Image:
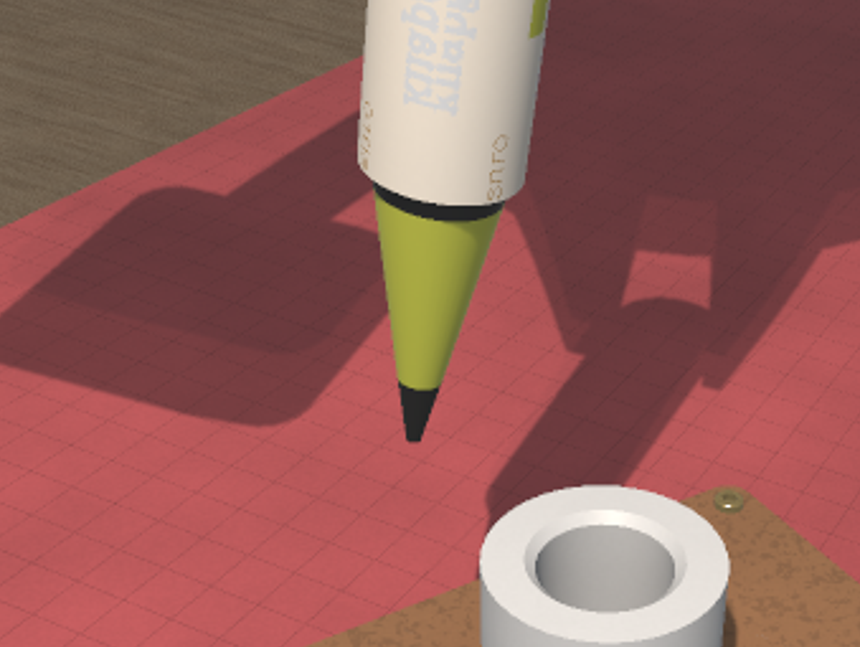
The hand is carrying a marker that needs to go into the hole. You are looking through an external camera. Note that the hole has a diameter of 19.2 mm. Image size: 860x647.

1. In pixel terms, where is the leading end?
(413, 439)
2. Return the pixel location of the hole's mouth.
(606, 559)
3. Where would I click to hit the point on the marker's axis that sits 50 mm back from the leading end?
(452, 67)
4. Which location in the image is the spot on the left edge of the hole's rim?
(535, 559)
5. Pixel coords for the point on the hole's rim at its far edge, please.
(602, 516)
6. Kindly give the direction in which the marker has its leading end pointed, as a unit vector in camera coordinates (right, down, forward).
[-0.22, 0.78, 0.58]
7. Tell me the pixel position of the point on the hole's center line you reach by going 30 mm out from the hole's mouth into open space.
(614, 372)
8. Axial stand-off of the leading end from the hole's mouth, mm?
18 mm
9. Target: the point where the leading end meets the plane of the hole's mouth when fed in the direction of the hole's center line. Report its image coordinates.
(419, 547)
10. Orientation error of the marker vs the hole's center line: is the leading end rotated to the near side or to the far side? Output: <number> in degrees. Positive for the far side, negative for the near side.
+1.2
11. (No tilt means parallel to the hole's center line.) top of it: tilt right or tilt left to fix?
left
